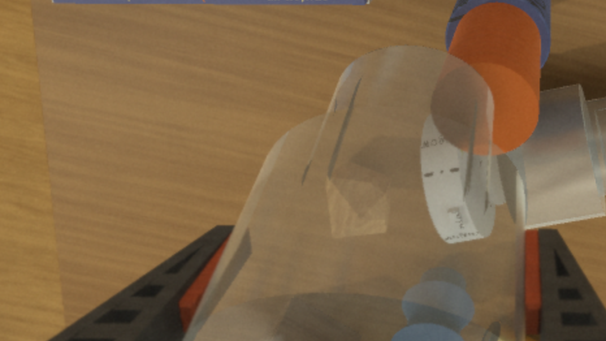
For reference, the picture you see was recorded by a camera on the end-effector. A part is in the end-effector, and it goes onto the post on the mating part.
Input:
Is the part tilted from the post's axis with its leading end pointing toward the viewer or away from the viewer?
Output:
toward
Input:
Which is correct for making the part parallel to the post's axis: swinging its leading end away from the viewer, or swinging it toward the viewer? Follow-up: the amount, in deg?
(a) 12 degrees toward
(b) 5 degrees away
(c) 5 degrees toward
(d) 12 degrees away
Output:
d
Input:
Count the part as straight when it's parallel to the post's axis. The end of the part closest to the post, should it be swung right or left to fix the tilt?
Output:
It should be swung right.
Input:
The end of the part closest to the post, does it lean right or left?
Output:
It leans left.
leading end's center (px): [416, 104]
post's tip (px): [484, 110]
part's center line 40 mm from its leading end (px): [380, 271]
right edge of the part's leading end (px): [491, 119]
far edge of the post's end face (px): [471, 153]
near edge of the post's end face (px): [499, 65]
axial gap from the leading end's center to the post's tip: 5 mm
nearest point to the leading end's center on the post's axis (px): [482, 121]
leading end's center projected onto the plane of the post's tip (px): [420, 94]
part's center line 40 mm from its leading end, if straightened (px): [364, 234]
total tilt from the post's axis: 14 degrees
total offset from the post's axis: 16 mm
